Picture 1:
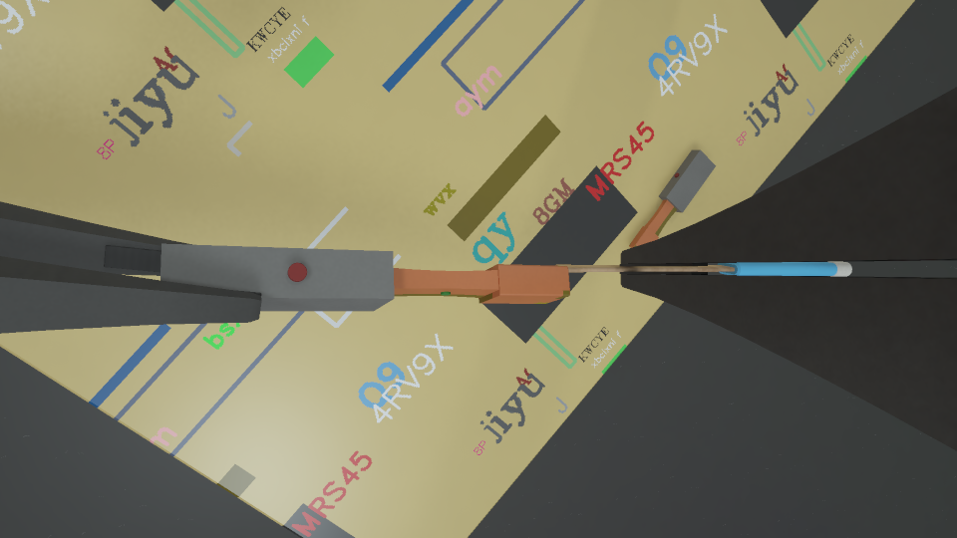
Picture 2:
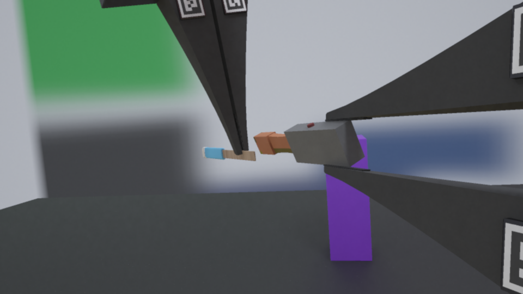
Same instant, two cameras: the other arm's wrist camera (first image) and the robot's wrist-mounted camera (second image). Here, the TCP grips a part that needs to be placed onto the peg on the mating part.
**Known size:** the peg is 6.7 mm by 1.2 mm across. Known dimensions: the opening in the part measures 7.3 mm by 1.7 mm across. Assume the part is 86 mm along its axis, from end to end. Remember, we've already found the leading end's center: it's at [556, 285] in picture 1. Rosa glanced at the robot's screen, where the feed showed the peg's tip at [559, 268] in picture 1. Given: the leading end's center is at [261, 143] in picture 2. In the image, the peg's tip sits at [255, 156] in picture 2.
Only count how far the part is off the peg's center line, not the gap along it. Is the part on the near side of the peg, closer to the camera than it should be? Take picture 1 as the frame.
Yes
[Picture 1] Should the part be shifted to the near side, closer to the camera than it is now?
No
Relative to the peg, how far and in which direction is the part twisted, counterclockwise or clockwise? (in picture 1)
It's twisted 19° counterclockwise.
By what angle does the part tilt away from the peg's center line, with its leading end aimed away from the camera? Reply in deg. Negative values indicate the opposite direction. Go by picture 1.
+1
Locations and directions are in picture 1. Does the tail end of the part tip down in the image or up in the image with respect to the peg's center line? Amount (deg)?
1° up
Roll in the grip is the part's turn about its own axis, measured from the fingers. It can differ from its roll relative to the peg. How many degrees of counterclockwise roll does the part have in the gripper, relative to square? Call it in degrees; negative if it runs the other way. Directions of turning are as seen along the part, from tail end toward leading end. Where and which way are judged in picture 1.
+28
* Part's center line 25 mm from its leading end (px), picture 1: [459, 284]
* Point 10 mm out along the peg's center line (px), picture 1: [524, 268]
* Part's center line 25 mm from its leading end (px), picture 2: [280, 143]
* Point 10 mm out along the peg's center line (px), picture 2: [262, 156]
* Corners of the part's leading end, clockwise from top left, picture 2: [252, 136], [261, 132], [269, 149], [260, 154]
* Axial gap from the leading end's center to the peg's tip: 5 mm
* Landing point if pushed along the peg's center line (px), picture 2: [257, 143]
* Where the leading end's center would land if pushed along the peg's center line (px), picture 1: [575, 285]
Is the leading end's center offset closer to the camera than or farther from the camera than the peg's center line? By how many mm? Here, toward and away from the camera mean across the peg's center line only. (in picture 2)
1 mm farther
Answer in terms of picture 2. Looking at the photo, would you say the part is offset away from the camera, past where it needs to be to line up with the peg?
Yes
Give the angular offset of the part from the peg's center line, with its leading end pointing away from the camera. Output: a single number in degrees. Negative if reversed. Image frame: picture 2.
+1
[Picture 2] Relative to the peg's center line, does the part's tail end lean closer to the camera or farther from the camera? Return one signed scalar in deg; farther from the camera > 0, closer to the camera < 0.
-1
